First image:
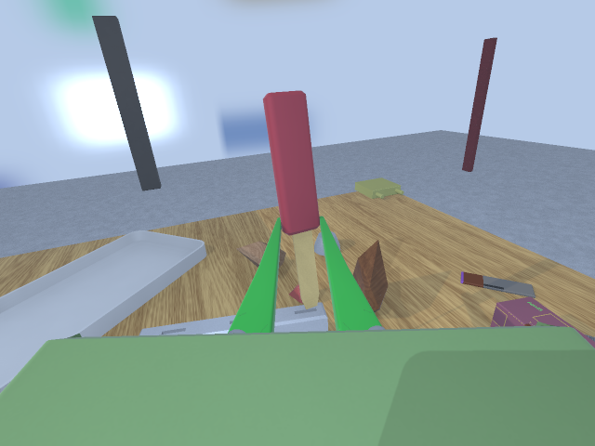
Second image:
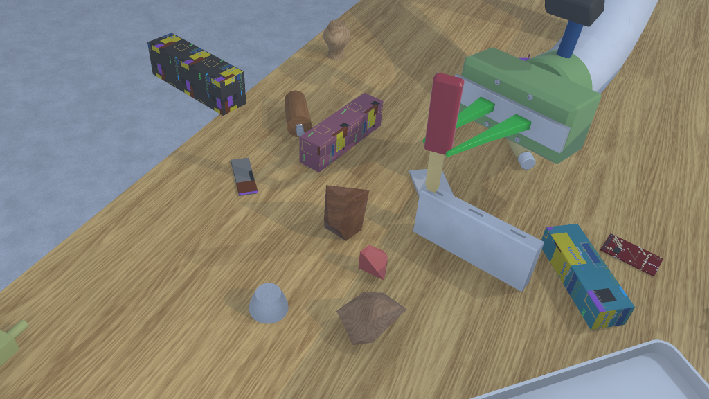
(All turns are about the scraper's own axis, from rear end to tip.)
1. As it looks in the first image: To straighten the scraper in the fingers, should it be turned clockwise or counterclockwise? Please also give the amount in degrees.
24.4° clockwise
